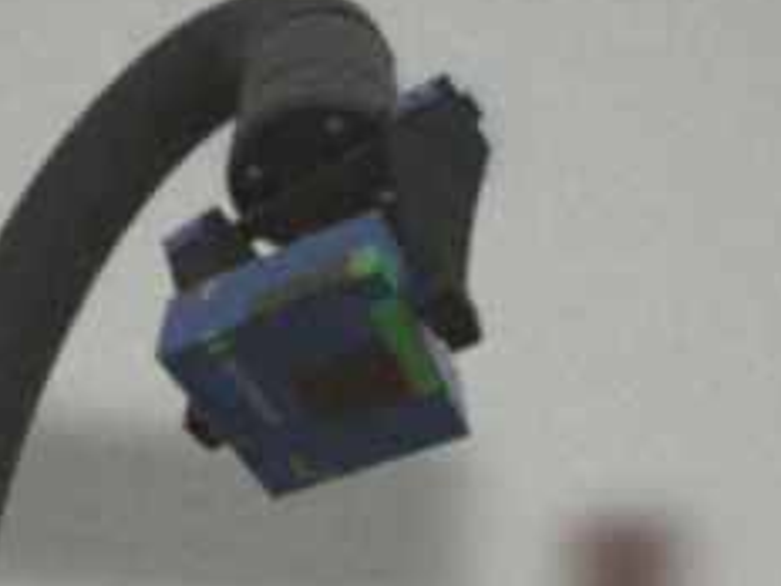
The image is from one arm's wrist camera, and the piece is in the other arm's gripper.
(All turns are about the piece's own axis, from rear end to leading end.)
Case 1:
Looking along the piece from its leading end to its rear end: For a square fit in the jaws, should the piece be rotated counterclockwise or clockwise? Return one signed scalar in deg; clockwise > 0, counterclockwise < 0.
-8
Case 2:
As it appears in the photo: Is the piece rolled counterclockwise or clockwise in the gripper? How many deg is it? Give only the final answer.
8° clockwise
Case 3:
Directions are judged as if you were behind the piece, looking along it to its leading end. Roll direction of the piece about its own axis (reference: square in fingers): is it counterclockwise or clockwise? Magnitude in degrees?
8° counterclockwise
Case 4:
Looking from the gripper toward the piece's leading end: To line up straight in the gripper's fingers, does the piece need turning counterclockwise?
no
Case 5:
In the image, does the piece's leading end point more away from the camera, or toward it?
toward
